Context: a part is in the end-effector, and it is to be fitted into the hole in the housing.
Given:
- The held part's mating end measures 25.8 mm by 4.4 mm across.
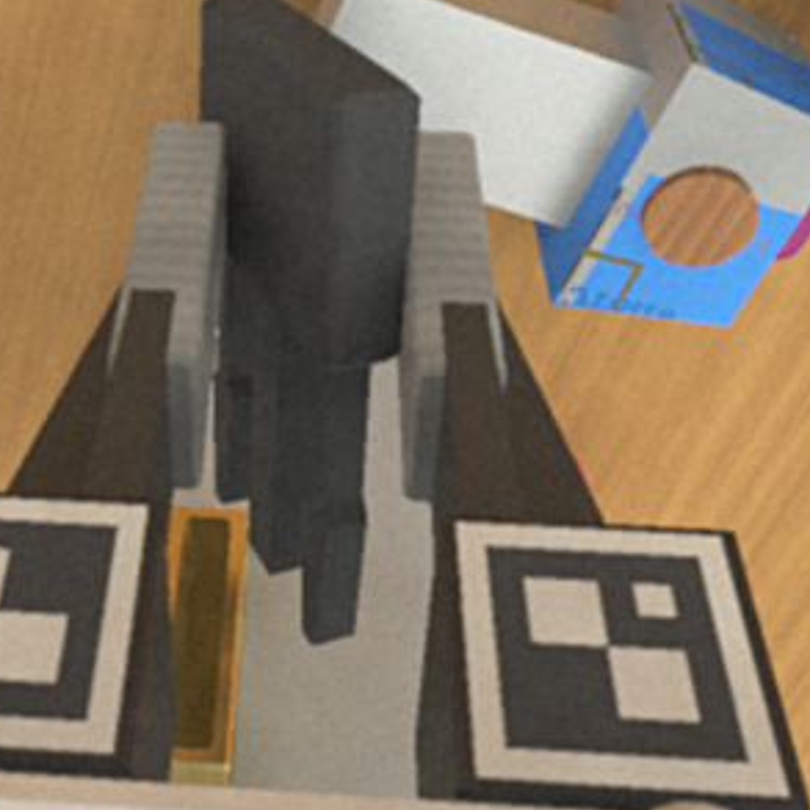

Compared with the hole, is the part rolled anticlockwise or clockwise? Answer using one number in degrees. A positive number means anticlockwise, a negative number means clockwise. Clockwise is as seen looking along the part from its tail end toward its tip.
26
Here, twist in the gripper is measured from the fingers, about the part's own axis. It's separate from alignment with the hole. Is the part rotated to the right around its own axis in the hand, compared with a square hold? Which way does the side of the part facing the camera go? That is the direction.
Yes
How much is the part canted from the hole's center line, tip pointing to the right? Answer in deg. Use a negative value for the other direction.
-1
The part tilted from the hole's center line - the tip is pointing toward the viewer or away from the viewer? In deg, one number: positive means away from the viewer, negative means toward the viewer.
-10
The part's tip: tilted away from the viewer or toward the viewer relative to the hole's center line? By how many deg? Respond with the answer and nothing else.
10° toward
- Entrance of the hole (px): [197, 622]
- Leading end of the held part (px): [279, 557]
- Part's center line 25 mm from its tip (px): [289, 322]
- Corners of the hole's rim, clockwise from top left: [185, 515], [232, 518], [212, 750], [156, 746]
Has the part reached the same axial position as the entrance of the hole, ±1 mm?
No
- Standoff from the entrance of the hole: 8.6 mm
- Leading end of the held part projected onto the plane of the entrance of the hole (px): [278, 619]
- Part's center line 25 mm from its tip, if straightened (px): [285, 353]
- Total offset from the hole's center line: 7.8 mm
